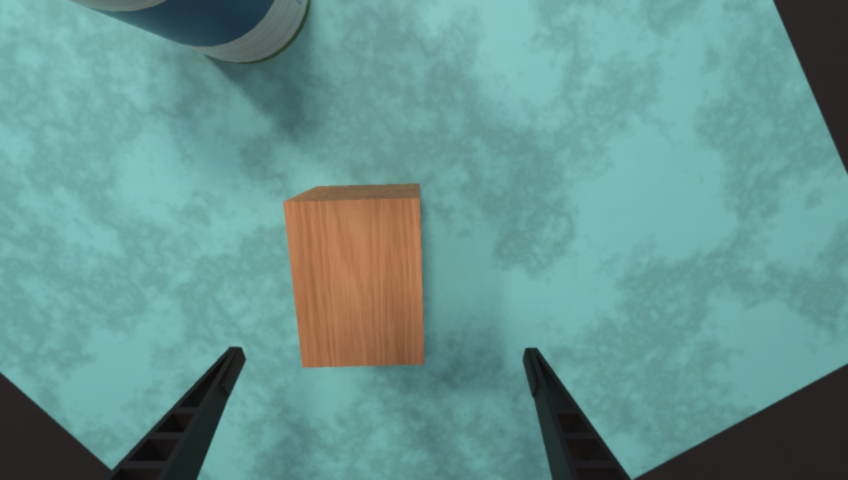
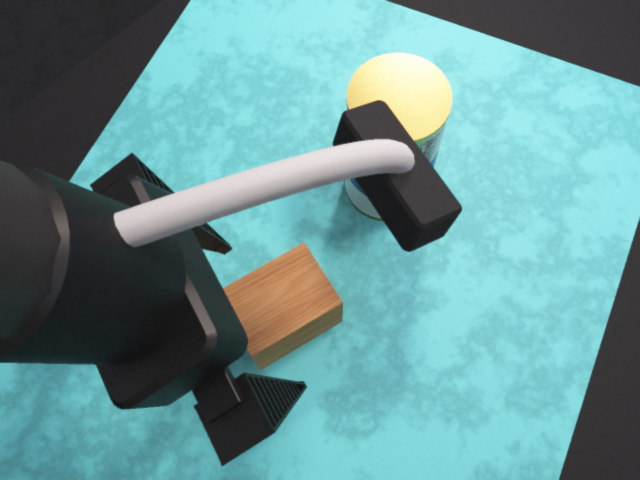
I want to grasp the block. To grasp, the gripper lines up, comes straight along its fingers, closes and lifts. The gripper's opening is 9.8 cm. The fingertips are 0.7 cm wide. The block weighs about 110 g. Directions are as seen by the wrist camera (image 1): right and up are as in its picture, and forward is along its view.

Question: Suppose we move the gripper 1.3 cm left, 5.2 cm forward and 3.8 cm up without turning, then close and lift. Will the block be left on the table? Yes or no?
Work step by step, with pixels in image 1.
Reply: Open fingertips: (266, 243) and (468, 244)
Their height above the table: 1.2 cm
Way in: clear.
The fingers overlap it by 4.2 cm from their tips.
Width at the pads: 5.0 cm
Once gripped, the pads press on it head-on.
Weight: about 110 g
Center of mass: (366, 267)
The pads can hold that.
Answer: No
